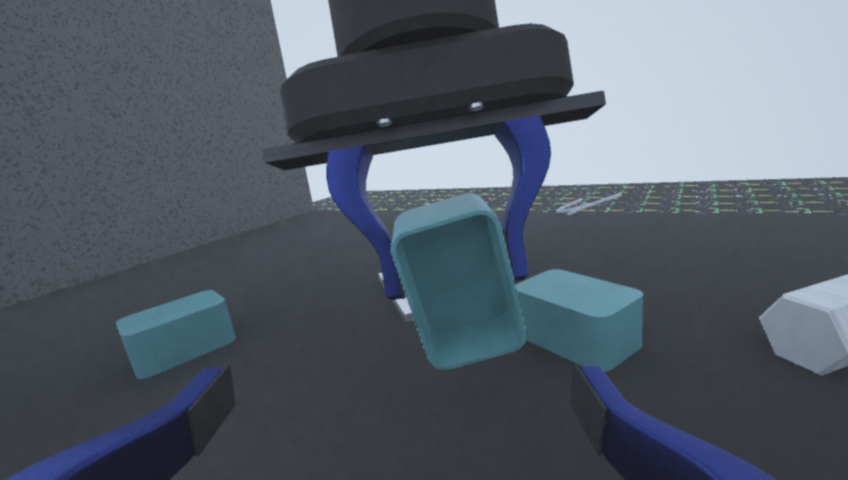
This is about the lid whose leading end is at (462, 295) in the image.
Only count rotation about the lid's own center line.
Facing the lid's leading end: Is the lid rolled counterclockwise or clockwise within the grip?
counterclockwise

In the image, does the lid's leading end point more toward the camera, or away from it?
toward

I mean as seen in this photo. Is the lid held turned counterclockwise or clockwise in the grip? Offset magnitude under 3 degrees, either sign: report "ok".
counterclockwise

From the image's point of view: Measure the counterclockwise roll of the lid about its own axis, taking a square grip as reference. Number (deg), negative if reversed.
+7
